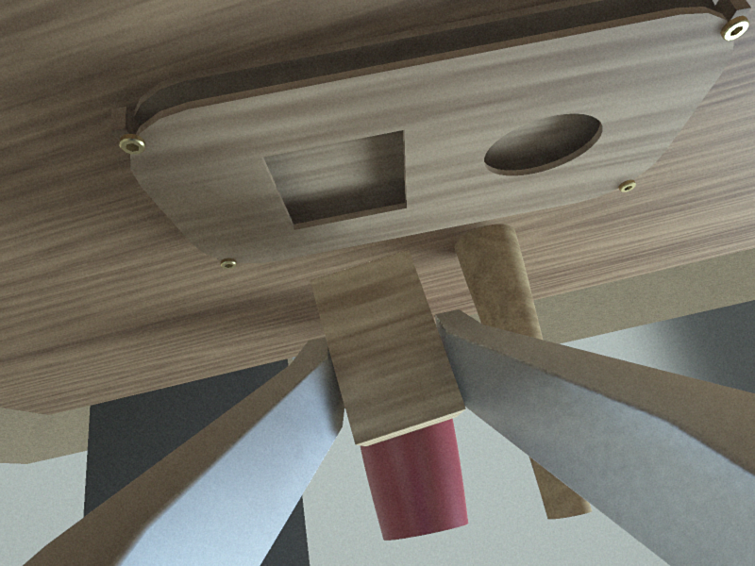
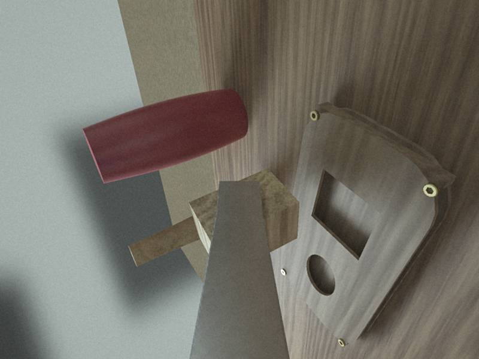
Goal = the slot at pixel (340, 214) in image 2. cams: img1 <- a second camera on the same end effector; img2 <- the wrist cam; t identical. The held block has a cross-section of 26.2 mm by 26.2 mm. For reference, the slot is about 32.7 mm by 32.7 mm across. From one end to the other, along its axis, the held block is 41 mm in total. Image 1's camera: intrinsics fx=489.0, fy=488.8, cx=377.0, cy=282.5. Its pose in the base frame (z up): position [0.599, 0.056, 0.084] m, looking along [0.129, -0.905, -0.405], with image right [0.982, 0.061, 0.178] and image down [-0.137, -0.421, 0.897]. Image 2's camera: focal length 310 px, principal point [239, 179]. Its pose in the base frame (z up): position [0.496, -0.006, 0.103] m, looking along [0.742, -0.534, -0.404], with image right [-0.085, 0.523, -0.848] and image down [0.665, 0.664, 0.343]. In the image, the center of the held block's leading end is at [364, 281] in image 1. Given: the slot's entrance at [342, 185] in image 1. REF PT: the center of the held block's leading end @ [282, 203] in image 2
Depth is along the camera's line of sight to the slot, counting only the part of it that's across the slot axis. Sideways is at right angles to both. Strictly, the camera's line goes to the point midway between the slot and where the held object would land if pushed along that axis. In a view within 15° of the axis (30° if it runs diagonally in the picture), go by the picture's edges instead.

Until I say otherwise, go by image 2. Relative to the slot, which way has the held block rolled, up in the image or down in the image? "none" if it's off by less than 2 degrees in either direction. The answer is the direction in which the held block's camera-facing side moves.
none
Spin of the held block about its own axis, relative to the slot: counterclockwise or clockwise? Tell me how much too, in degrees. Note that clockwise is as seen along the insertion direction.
1 degree counterclockwise
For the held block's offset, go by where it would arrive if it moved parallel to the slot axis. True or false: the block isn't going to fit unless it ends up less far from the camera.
True
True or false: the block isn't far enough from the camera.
False
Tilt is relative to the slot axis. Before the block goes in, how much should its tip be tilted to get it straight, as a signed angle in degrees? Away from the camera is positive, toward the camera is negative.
+8°
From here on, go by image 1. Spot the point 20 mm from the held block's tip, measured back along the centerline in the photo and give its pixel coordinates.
[385, 349]
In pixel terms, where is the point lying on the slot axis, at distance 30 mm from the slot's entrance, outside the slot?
[362, 292]
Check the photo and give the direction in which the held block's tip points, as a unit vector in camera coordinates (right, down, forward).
[-0.29, -0.90, 0.33]
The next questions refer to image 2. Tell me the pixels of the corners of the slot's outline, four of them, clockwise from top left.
[323, 168], [380, 213], [358, 260], [311, 215]
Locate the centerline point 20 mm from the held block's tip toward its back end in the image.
[246, 220]
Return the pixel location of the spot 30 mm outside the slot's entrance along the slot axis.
[290, 242]
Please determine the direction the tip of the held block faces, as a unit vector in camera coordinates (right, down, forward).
[0.88, -0.38, 0.28]
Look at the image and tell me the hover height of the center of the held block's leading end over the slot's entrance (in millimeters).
18
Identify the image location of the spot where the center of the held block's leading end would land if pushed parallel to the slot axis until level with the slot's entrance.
[310, 189]
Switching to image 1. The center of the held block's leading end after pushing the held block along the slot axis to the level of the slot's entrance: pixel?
[354, 226]
